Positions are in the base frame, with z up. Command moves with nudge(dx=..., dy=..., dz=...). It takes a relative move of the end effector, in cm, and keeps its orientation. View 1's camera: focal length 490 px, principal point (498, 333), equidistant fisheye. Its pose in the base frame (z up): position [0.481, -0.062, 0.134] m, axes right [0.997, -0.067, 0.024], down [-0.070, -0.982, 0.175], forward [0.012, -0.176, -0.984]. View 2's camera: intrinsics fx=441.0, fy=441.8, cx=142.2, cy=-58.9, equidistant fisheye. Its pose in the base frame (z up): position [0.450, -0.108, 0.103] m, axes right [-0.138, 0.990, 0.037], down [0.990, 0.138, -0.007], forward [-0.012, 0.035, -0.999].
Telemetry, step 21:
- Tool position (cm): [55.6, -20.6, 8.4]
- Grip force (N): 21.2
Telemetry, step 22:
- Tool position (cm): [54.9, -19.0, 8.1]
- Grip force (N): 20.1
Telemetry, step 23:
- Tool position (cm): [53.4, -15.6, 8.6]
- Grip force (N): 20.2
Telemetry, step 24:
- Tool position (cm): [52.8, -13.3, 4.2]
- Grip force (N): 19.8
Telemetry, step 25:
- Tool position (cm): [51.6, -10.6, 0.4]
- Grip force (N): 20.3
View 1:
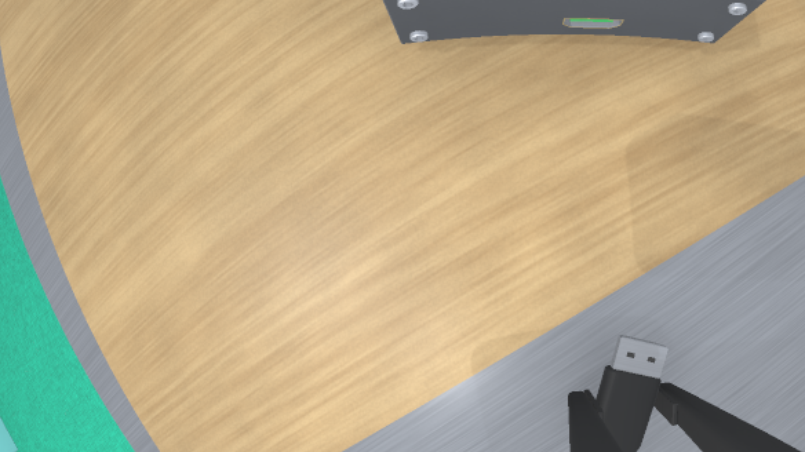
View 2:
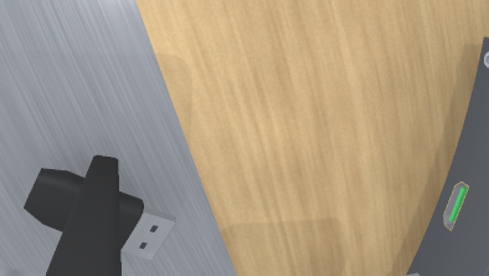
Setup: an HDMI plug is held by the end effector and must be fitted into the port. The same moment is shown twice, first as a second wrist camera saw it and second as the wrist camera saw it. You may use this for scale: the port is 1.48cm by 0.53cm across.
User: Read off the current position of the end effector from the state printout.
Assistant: [51.6, -10.6, 0.4]
